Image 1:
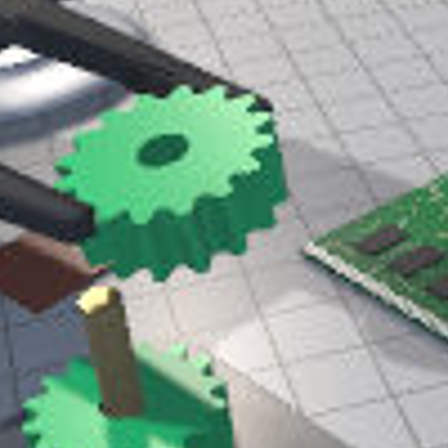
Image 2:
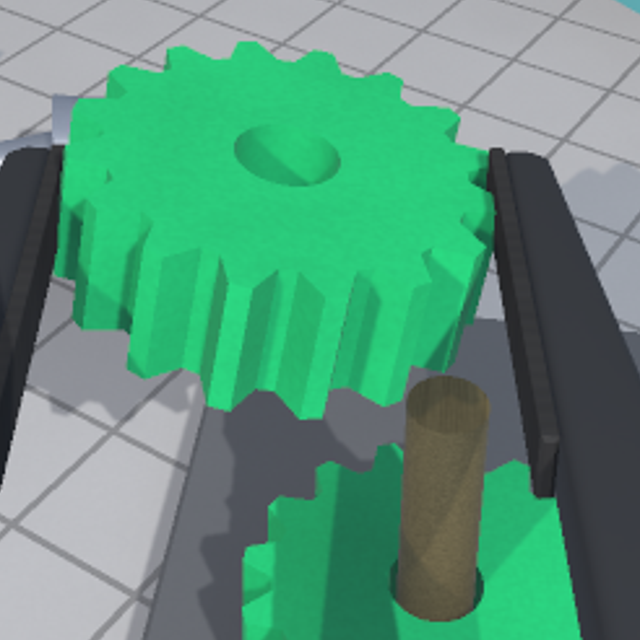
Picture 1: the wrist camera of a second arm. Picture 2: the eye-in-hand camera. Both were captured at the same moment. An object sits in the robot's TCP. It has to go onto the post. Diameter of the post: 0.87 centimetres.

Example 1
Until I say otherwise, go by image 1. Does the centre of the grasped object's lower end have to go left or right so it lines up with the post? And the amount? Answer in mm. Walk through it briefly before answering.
Leading end at (180, 207), post at (100, 298)
Gap along the axis ≈ 13.0 mm
Pushed straight on, it lands at (189, 262)
Its miss has a component of 93.8 px right
Scale that way ≈ 5.01 px/mm
Offset = 93.8 / 5.01 = 18.7 mm
Answer: Left, 18.7 mm
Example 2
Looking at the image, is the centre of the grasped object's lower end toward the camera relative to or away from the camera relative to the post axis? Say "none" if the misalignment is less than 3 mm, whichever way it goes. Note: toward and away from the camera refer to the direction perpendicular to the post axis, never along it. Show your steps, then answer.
Image 1: leading end at (180, 207), post at (100, 298)
Image 2: leading end at (265, 267), post at (448, 404)
Let g be the gap along the axis, d the offset away from image 1's camera, and s the offset to the right in image 1
s ≈ 18.7 mm
In image 1 it looks 14.1 mm out along the axis: 0.84 g + 0.55 d - 0.02 s = 14.1
In image 2 it looks 11.9 mm out along the axis: 0.74 g - 0.59 d + 0.33 s = 11.9
Solving: g = 13.0 mm, d = 6.5 mm
Answer: Away
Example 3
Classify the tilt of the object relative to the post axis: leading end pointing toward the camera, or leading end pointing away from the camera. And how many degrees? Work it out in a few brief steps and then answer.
If it were straight, the object would be seen about 60° from end-on
It's seen about 54° from end-on
Its upper end leans 60 - 54 = 6° toward the camera, so its leading end points away from the camera
Answer: Away, 6°
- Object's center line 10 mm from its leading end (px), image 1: (167, 167)
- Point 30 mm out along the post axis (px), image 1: (73, 166)
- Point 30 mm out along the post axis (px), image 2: (464, 165)
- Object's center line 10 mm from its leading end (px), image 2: (280, 188)
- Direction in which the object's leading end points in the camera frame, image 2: [-0.16, 0.87, 0.47]
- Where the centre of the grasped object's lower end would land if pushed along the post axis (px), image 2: (266, 364)
